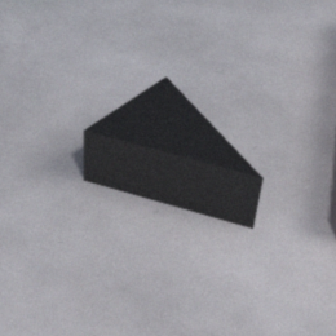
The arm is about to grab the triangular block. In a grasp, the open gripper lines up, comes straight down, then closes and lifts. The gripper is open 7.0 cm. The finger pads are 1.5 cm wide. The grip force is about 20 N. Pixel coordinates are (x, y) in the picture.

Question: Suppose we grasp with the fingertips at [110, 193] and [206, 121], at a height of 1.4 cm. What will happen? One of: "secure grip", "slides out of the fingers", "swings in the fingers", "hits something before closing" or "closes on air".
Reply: secure grip
